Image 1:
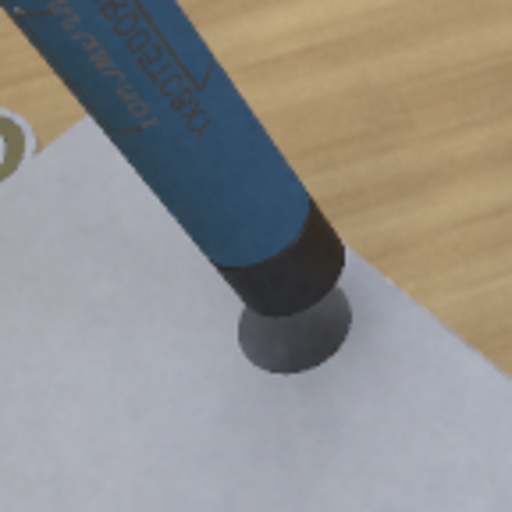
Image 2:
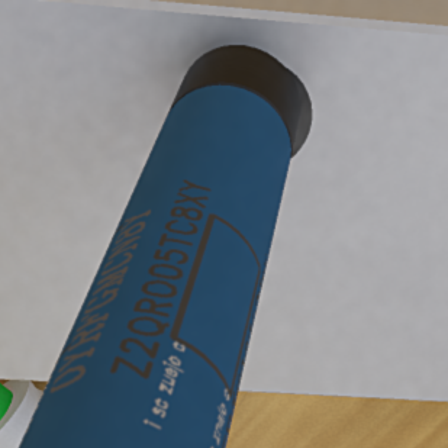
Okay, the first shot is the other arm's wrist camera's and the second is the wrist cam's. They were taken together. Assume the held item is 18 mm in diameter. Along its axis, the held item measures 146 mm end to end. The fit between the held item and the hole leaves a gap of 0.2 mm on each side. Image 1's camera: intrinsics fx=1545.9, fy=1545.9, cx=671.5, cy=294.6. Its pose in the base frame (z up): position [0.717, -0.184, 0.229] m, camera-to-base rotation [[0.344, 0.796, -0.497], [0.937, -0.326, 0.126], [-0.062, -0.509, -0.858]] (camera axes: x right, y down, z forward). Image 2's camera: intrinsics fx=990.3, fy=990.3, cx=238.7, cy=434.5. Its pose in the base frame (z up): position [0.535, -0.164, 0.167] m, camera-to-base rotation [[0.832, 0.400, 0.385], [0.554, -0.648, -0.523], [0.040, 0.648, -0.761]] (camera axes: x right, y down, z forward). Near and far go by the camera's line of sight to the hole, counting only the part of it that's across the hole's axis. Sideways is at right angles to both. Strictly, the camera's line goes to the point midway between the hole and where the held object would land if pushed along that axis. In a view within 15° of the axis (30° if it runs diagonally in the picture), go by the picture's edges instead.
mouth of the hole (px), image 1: (294, 323)
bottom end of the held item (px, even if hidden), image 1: (294, 273)
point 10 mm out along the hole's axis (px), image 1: (277, 291)
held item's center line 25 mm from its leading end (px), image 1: (220, 175)
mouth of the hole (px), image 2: (253, 117)
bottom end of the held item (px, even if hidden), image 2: (240, 103)
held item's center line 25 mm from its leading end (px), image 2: (212, 187)
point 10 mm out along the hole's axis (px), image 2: (256, 145)
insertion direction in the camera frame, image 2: [-0.04, -0.65, 0.76]
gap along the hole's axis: 0.65 cm
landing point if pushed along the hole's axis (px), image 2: (238, 86)
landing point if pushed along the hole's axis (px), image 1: (305, 294)
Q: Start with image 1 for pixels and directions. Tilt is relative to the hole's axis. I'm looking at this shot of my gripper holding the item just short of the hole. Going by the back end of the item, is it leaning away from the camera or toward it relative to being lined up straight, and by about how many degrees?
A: Away from the camera, 9°
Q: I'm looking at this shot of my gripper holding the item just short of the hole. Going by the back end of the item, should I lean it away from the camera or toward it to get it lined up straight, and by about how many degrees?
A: Toward the camera, 9°
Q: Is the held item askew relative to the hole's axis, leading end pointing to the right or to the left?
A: right
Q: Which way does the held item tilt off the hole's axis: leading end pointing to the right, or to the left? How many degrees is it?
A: 6 degrees right
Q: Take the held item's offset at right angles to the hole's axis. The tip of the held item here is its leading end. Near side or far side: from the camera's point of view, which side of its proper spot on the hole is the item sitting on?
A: Far side
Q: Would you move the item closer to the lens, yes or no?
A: Yes
